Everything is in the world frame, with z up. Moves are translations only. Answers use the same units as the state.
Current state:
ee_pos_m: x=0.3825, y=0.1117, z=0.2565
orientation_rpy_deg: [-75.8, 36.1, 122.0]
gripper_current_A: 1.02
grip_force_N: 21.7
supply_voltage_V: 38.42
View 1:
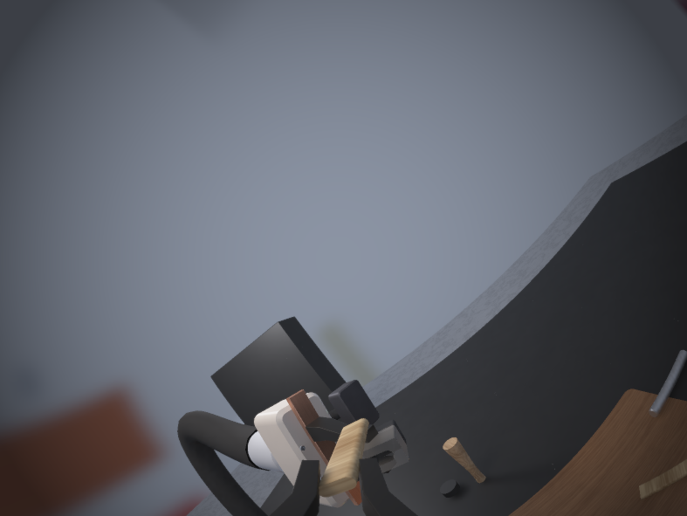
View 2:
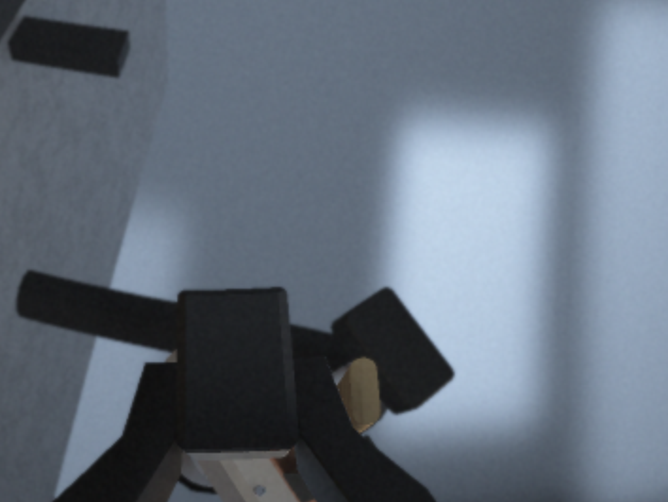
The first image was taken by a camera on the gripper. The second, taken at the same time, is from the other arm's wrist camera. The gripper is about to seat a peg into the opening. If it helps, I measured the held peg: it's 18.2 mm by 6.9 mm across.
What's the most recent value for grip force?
21.7 N
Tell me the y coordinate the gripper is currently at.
0.1117 m
